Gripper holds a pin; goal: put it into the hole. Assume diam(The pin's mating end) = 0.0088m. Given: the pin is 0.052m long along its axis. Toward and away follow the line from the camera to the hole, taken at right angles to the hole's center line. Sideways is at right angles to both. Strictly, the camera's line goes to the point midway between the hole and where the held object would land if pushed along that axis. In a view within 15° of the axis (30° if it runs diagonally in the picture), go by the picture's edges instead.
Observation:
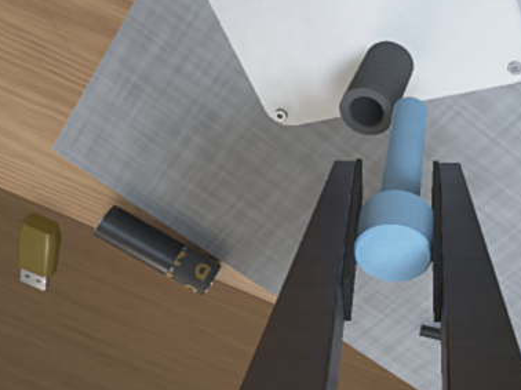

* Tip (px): (410, 111)
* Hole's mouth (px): (366, 112)
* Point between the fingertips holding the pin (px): (397, 178)
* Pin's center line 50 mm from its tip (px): (393, 247)
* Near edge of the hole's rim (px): (371, 99)
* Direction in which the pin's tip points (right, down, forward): [0.06, -0.57, 0.82]
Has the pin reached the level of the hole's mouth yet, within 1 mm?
Yes
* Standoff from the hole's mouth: 1 mm
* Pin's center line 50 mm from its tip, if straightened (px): (358, 244)
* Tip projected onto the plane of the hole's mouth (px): (410, 109)
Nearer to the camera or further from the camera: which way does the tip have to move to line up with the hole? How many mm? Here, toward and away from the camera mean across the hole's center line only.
Further, 7 mm
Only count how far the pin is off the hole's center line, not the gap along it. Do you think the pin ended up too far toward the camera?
Yes
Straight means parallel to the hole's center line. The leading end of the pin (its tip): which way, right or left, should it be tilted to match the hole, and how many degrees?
Right, 7.8°
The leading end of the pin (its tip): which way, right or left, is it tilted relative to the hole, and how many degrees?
Left, 7.8°
